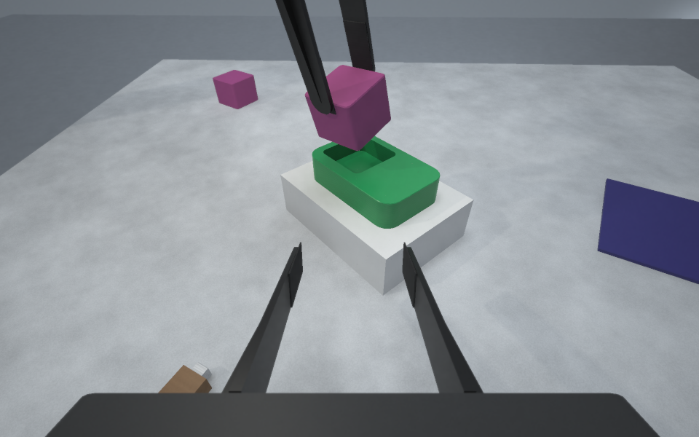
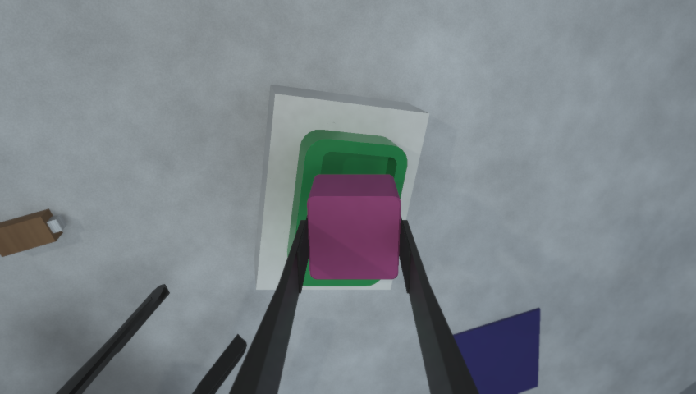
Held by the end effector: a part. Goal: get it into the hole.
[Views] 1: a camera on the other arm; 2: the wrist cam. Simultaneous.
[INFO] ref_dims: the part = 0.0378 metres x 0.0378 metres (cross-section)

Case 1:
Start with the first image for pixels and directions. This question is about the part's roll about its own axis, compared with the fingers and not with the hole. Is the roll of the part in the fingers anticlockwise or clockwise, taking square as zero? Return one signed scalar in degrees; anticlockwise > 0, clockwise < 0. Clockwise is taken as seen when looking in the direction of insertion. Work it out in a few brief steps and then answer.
Across its leading end, its midline runs from (337, 143) to (370, 112)
Square in the fingers, that would run from (337, 143) to (370, 112)
So it's rolled about 0°
Final answer: 0
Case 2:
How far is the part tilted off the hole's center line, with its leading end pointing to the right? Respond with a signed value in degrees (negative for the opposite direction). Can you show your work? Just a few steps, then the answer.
Leading end at (354, 127)
30 mm back along its center line: (345, 87)
If it were straight, that would be at (354, 83)
The difference has a component of 9.4 px to the left
At about 1.6 px/mm, that's 9.4 / 1.6 = 5.9 mm
Its rear end leans asin(5.9 / 30) = 11° that way, so its leading end points to the right
Final answer: 11
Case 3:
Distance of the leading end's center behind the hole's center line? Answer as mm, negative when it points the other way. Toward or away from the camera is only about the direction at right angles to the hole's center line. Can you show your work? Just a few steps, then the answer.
The first image: leading end at (354, 127), hole at (359, 152)
The second image: leading end at (354, 211), hole at (355, 190)
Let g be the gap along the axis, d the offset away from the first image's camera, and s the offset to the right in the first image
s ≈ -3.4 mm
In the first image it looks 16.8 mm out along the axis: 0.86 g + 0.51 d = 16.8
In the second image it looks -6.3 mm across the axis (right is positive): 0.99 d + 0.13 s = -6.3
Solving: g = 23.0 mm, d = -5.9 mm
Final answer: -5.9
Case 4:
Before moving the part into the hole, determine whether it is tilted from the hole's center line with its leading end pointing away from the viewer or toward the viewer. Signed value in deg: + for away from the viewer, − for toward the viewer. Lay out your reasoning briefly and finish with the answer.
Leading end at (354, 127)
30 mm back along its center line: (345, 87)
If it were straight, that would be at (354, 83)
The difference has a component of 2.8 px toward the viewer
At about 0.61 px/mm, that's 2.8 / 0.61 = 4.6 mm
Its rear end leans asin(4.6 / 30) = 9° that way, so its leading end points away from the viewer
Final answer: 9
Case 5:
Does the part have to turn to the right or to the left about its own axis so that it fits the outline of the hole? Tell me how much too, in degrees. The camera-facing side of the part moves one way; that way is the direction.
left, 9 degrees
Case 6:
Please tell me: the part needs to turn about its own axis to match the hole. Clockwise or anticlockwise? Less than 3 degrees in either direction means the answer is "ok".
clockwise
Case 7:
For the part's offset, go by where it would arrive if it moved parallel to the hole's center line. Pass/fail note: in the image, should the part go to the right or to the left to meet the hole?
To the right
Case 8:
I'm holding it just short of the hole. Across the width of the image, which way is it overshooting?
To the left.
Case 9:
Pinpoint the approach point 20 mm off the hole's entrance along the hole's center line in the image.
(359, 127)
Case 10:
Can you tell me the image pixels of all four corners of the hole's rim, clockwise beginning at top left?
(320, 151), (361, 134), (398, 154), (356, 174)
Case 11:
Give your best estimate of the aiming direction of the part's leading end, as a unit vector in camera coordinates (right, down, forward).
[0.20, 0.61, 0.77]
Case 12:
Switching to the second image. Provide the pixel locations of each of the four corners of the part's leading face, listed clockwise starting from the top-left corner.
(315, 175), (392, 175), (390, 245), (317, 245)
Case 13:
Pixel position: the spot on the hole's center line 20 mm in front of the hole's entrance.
(365, 205)
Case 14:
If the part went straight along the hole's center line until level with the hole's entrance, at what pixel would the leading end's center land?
(343, 193)
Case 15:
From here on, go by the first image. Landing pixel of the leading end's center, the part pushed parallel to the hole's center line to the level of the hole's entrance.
(354, 157)
